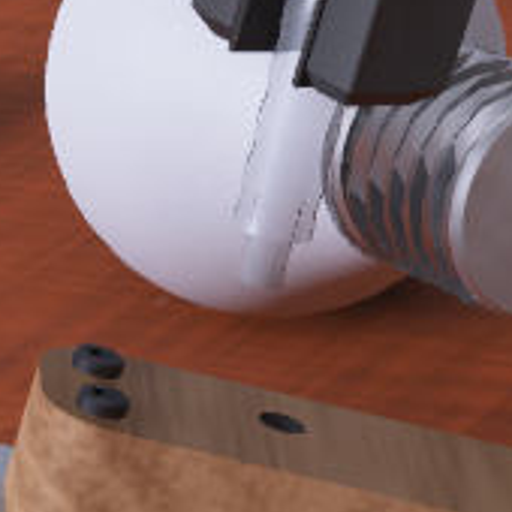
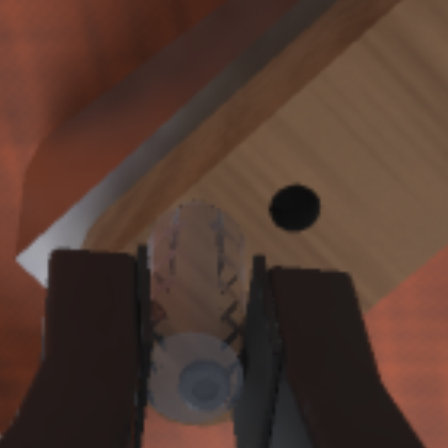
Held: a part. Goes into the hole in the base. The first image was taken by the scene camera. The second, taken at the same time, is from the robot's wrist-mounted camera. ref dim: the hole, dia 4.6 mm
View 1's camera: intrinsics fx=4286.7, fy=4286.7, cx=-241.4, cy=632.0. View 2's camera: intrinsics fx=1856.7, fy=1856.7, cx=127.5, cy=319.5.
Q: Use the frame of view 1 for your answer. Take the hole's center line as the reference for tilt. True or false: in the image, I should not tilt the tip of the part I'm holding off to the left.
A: False
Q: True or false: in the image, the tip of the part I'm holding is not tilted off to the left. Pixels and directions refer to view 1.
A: True
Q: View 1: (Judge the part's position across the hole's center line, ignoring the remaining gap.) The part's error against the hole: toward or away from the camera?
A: Away
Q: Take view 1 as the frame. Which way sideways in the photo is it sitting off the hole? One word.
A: left
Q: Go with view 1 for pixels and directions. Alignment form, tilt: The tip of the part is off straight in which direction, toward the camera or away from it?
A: The tip is off straight by 2.1° toward the camera.
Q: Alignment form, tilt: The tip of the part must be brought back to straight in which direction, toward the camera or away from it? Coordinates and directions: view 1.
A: The tip must be brought back 2.1° away from the camera.
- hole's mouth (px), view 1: (282, 423)
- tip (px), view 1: (258, 280)
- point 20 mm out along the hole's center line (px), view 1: (345, 222)
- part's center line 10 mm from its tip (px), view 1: (284, 178)
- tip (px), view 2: (197, 223)
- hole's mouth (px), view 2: (295, 208)
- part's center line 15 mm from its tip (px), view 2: (195, 300)
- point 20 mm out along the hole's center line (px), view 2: (318, 305)
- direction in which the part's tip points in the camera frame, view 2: [0.05, -0.43, 0.90]
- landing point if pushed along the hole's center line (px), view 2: (192, 178)
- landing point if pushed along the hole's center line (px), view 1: (228, 378)
